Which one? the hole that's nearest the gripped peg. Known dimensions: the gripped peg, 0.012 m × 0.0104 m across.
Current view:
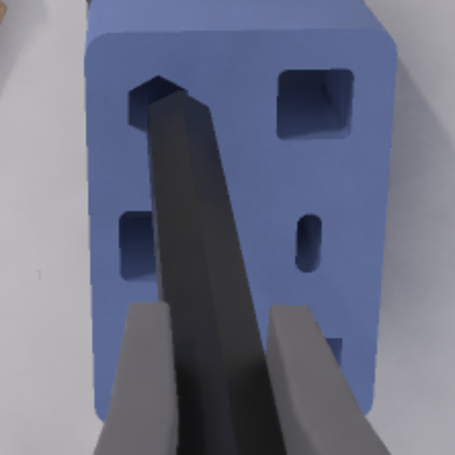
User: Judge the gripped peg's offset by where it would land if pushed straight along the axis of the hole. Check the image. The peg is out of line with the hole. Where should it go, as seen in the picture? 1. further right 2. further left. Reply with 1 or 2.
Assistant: 2

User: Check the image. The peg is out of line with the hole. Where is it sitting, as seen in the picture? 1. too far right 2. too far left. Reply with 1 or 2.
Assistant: 1

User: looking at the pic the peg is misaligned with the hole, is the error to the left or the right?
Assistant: to the right
